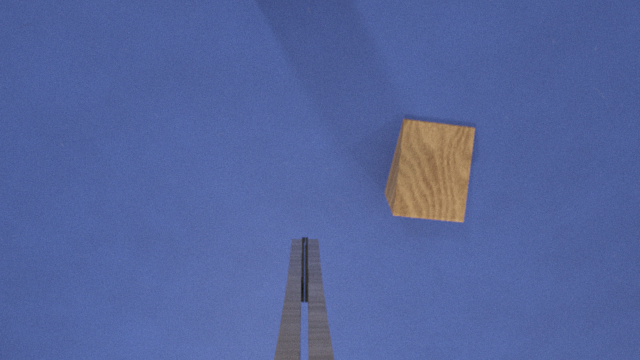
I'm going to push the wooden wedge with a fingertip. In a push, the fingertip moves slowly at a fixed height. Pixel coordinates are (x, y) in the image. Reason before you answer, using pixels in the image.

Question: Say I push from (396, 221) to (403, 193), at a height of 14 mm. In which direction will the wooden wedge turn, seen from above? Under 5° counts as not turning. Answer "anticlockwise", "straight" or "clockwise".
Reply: Center of mass: (428, 178)
Looking along the push, its line passes 18 mm left of the center of mass.
Pushing on the left turns it clockwise.
Answer: clockwise
